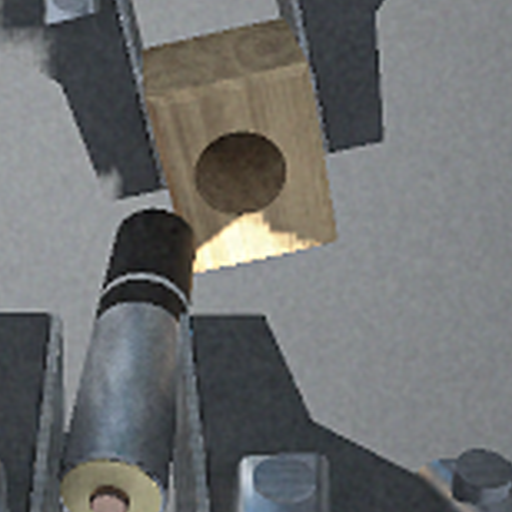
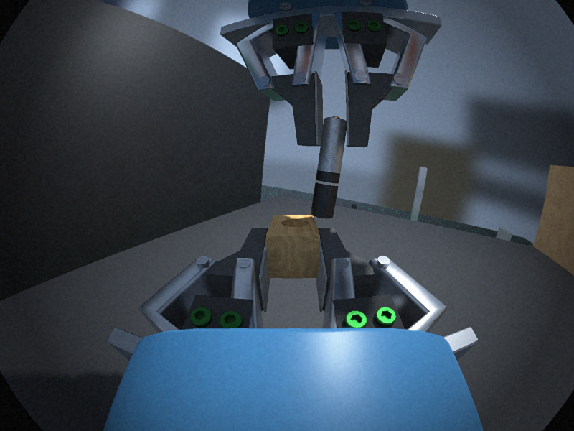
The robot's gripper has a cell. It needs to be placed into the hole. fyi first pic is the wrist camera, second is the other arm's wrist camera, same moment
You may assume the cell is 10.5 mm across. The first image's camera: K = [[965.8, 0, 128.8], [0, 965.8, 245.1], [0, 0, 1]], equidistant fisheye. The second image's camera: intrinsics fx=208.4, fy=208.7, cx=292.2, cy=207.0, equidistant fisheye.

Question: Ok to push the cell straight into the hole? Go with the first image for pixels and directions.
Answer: No. Swing the cell's tail end 7° right, pivoting on its tip. Shift the cell 12 mm right and 7 mm closer to the camera. Then push it straight in.

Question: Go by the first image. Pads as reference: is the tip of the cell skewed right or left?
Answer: right
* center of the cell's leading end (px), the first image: [156, 242]
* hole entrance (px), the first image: [240, 174]
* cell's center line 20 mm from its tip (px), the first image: [138, 338]
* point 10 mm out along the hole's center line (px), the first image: [250, 212]
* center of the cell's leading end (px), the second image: [321, 215]
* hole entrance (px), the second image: [294, 222]
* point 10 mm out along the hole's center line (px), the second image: [294, 199]
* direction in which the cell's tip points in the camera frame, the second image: [-0.13, 0.97, 0.22]
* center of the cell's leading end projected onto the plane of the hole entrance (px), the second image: [321, 218]
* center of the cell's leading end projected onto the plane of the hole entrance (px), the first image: [155, 237]

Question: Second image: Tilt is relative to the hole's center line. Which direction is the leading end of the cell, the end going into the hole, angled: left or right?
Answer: left

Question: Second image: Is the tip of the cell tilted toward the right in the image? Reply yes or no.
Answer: no
